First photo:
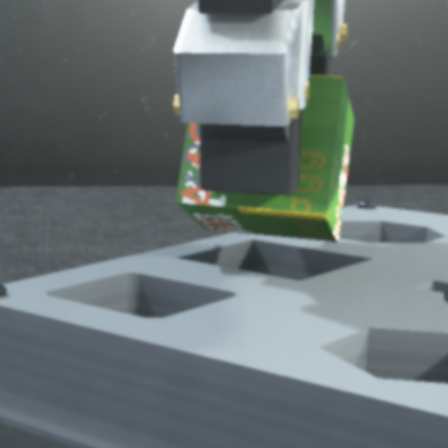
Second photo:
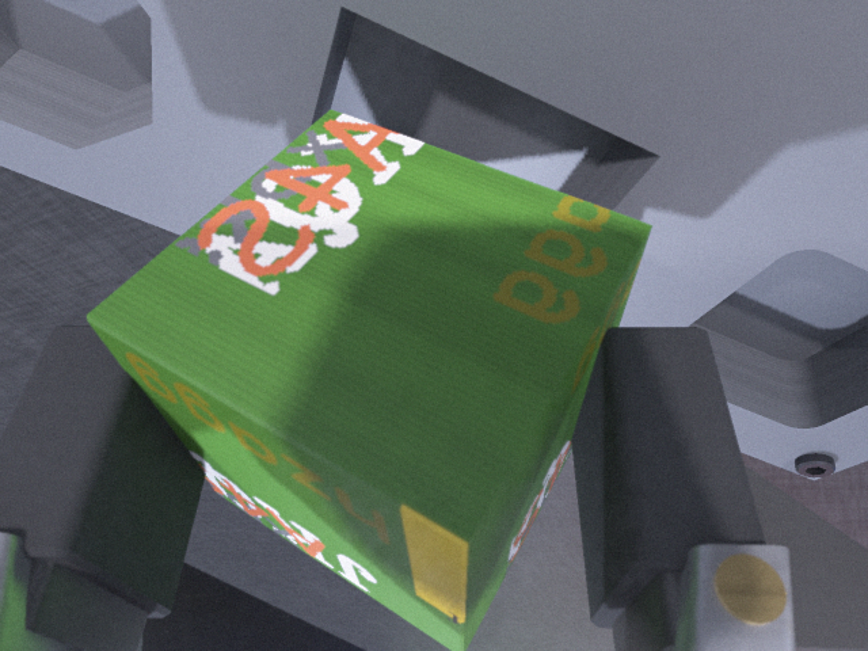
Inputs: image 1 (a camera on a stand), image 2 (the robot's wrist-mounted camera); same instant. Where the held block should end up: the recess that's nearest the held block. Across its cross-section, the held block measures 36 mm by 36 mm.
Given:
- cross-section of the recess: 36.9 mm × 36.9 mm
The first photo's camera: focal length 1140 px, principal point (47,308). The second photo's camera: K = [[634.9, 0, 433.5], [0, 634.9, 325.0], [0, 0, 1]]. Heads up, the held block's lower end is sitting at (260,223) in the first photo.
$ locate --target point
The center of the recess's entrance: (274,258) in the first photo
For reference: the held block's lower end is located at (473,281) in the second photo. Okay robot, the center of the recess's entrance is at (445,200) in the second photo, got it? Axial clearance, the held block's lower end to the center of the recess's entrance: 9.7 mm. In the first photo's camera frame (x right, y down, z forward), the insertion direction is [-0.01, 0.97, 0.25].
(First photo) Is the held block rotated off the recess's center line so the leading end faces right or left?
Left

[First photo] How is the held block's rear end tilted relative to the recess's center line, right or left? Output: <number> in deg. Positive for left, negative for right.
-4

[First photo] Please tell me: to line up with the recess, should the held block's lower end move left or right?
Right

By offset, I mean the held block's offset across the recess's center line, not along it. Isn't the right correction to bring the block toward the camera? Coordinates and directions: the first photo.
No

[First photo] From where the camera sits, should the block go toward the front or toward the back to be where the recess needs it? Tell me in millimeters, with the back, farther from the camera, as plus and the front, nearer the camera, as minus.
+4.7 mm

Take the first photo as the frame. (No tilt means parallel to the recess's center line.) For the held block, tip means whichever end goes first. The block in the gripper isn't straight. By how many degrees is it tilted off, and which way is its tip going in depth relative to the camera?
20°, tip toward the camera

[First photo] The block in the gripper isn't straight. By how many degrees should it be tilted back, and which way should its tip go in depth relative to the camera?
20°, tip away from the camera

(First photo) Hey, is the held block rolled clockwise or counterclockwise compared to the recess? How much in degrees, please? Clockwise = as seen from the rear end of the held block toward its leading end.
23 deg counterclockwise

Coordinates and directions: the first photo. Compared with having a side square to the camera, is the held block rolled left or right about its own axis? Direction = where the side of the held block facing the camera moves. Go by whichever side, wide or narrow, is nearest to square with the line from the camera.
Left

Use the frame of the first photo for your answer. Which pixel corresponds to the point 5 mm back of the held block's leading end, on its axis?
(262,204)

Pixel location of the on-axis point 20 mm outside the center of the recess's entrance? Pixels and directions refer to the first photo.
(279,181)

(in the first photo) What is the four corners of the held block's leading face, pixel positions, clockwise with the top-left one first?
(176,202), (326,215), (338,242), (203,230)

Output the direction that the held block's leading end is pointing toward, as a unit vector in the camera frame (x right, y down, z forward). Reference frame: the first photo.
[-0.15, 0.99, -0.08]

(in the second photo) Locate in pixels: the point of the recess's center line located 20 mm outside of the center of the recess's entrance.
(410,325)

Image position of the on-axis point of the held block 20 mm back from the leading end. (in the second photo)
(379,404)

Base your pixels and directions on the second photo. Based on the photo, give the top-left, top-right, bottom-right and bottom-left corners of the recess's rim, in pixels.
(341,5), (660,156), (511,324), (283,234)

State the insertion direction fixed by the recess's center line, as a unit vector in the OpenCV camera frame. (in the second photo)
[0.20, -0.79, 0.58]

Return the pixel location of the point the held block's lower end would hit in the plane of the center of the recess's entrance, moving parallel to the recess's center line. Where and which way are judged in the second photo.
(486,224)

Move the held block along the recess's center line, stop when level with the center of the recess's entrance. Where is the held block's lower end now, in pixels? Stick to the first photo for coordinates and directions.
(257,261)
